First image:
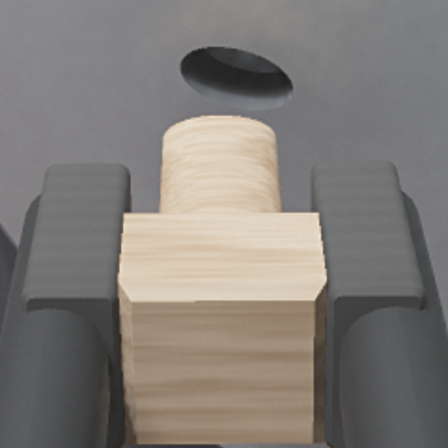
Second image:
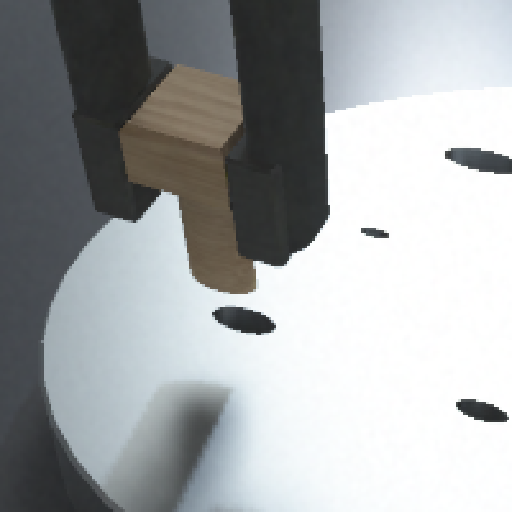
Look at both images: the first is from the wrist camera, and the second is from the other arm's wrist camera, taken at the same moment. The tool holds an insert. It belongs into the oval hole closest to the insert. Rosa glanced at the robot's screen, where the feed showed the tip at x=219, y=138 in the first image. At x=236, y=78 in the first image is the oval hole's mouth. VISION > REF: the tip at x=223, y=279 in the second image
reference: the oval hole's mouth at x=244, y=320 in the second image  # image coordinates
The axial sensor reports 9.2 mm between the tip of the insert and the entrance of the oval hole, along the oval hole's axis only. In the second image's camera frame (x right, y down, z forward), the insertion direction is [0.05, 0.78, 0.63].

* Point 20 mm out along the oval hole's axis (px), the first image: x=212, y=146
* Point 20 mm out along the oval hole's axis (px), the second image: x=230, y=206
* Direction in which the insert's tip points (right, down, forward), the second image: [0.02, 0.59, 0.81]
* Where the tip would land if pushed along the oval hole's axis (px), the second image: x=230, y=329
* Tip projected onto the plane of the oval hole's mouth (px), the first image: x=230, y=108

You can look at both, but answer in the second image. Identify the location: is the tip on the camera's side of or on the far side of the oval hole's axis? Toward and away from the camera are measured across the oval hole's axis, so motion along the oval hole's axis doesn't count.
Camera's side

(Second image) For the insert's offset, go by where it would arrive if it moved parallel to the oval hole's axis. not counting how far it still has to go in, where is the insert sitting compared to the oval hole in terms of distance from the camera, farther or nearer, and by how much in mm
nearer, 2.4 mm

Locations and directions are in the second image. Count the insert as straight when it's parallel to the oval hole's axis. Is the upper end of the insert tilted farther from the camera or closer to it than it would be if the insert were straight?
closer

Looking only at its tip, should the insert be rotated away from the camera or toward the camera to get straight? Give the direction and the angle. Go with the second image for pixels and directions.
Toward the camera, 15°

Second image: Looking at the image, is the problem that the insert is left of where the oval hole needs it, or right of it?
It's left of it.

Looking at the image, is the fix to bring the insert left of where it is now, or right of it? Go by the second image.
The fix is to bring it right.

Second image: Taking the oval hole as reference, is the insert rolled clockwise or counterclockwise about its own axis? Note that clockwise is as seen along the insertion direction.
Counterclockwise

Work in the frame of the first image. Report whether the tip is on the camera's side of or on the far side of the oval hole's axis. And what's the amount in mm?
Far side, 3.4 mm

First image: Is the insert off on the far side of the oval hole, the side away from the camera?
Yes
